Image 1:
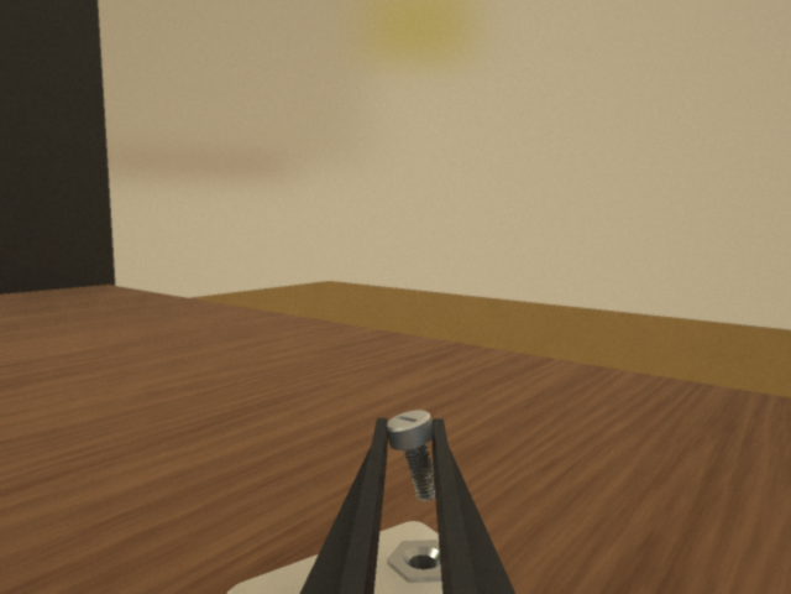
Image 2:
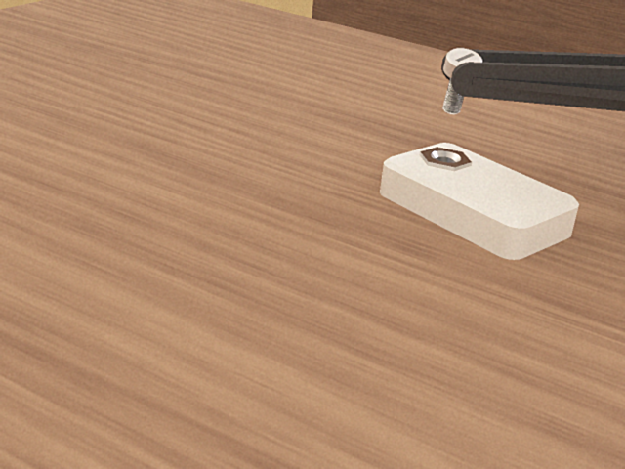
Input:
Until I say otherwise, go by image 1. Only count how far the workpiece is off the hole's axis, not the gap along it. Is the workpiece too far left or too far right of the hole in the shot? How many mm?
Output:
Right, 1.6 mm

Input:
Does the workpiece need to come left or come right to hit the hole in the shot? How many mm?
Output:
Left, 1.6 mm

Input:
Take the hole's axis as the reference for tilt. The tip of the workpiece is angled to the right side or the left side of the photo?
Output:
It is angled to the right side.

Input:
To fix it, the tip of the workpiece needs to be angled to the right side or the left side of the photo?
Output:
It needs to be angled to the left side.
